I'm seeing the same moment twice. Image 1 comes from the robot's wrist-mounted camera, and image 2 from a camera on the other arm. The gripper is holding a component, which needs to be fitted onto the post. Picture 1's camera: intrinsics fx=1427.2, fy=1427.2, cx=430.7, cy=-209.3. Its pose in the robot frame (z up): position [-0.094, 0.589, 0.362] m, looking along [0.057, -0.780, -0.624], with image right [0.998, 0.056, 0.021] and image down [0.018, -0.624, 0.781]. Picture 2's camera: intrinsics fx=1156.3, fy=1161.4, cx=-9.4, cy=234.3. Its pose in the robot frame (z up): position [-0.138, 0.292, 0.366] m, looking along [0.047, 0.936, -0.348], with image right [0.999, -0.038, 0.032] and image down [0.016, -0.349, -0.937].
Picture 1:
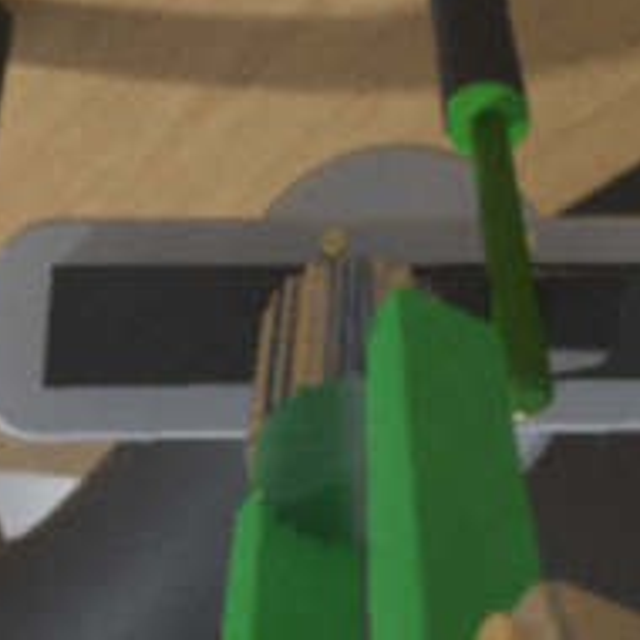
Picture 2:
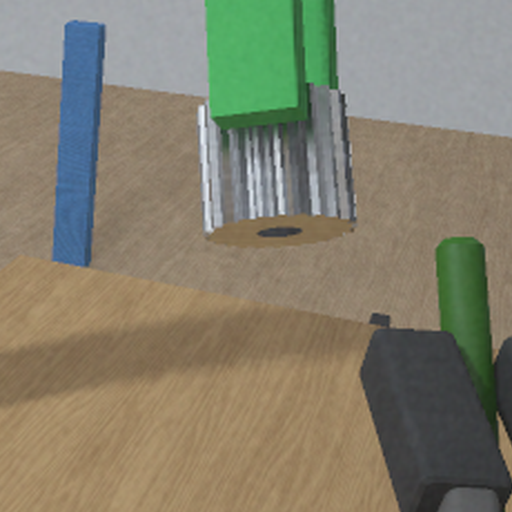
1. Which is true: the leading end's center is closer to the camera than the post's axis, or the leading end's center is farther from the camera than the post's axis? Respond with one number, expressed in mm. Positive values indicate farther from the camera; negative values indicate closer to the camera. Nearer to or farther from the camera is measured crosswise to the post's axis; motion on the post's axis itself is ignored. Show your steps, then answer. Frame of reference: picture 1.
Picture 1: leading end at [357, 336], post at [529, 402]
Picture 2: leading end at [279, 232], post at [458, 239]
Let g be the gap along the axis, d the offset away from picture 1's camera, and s the offset to the right in picture 1
s ≈ -17.8 mm
In picture 1 it looks -8.7 mm out along the axis: 0.69 g + 0.72 d + 0.05 s = -8.7
In picture 2 it looks 2.4 mm out along the axis: 0.98 g + 0.15 d - 0.09 s = 2.4
Solving: g = 2.9 mm, d = -13.6 mm
=> -13.6

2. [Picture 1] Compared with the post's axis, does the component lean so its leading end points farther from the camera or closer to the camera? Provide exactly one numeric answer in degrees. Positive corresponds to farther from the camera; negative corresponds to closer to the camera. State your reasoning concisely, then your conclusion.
If it were straight, the component would be seen about 41° from end-on
It's seen about 39° from end-on
Its back end leans 41 - 39 = 2° closer to the camera, so its leading end points farther from the camera
=> 2
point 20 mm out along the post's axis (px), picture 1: [552, 555]
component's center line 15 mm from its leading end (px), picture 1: [354, 442]
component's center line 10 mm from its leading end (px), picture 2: [274, 160]
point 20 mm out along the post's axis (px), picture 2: [447, 85]
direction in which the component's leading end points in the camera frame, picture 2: [0.02, 0.97, -0.23]
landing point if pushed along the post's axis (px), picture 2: [280, 253]
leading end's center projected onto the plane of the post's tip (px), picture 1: [357, 317]

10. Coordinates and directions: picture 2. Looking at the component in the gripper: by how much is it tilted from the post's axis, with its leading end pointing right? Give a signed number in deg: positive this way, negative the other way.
2

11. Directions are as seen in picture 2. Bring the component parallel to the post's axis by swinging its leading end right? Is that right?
no
